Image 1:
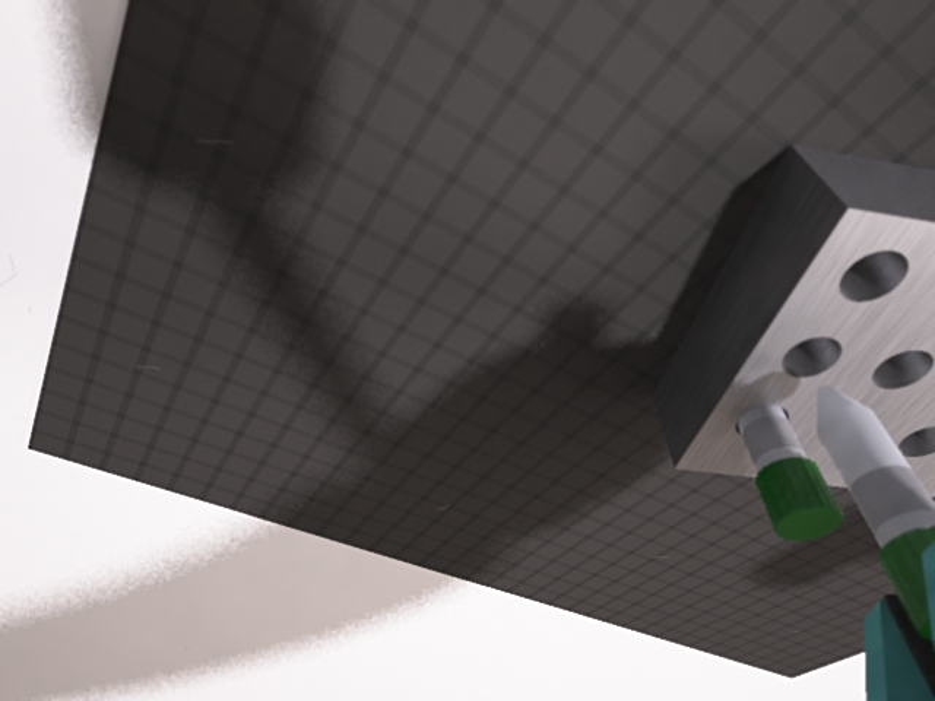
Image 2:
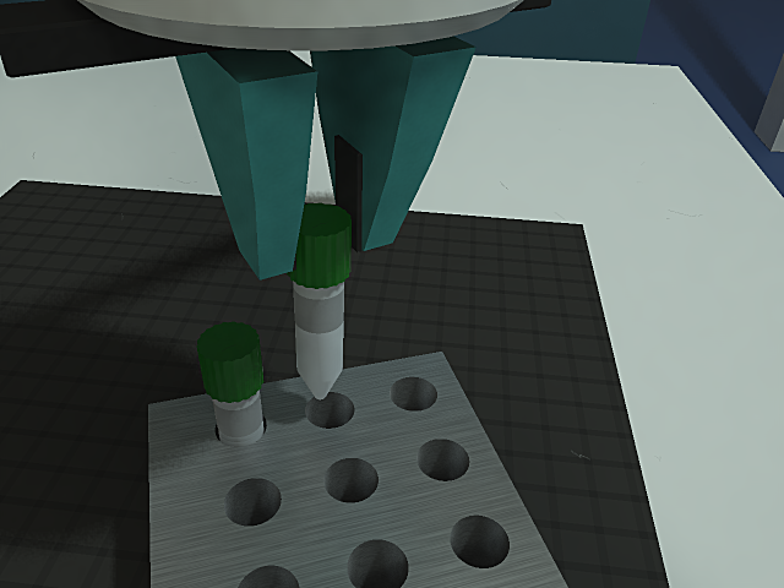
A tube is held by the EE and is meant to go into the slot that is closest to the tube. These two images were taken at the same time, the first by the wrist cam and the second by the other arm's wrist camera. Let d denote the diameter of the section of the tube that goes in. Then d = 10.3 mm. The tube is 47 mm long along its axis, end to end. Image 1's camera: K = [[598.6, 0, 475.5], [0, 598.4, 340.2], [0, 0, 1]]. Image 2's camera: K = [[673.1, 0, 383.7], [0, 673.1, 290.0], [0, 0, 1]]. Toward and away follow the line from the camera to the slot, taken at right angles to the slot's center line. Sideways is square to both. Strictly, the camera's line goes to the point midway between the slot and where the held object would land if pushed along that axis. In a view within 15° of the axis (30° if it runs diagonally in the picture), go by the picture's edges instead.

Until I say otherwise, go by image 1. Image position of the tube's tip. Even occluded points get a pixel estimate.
(824, 389)

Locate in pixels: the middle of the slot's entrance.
(811, 357)

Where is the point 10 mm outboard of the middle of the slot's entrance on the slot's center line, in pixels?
(832, 393)

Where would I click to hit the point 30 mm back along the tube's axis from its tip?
(903, 518)

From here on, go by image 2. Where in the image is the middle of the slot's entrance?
(329, 409)

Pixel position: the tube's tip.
(320, 395)

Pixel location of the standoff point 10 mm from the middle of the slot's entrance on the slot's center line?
(328, 379)

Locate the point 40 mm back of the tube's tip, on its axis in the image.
(318, 250)

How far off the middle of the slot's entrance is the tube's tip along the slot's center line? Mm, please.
7 mm

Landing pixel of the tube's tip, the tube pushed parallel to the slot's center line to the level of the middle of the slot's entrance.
(321, 415)

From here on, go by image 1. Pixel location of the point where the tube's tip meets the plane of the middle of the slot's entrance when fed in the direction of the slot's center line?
(810, 366)

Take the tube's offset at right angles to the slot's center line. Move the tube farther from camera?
No
